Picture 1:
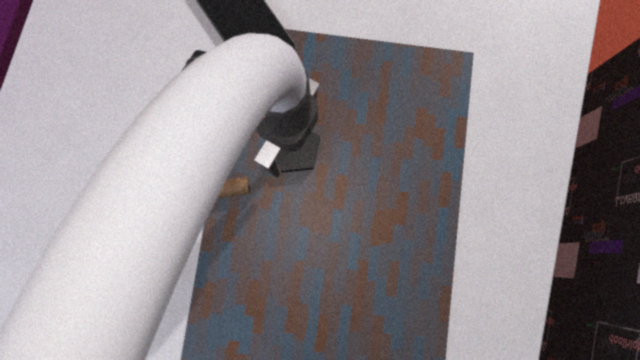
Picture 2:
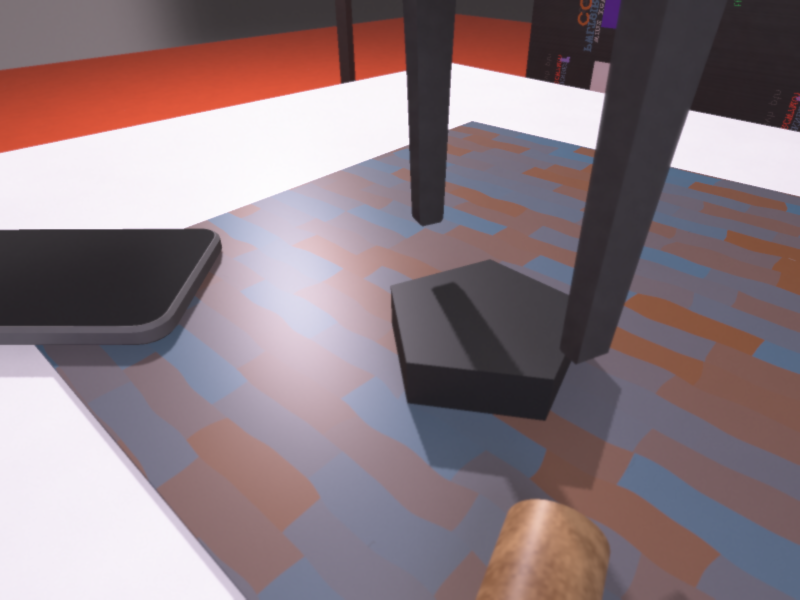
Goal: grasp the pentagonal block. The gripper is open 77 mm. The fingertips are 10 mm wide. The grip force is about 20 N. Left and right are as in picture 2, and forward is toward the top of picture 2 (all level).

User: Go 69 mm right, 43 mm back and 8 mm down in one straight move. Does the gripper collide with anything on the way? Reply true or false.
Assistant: false
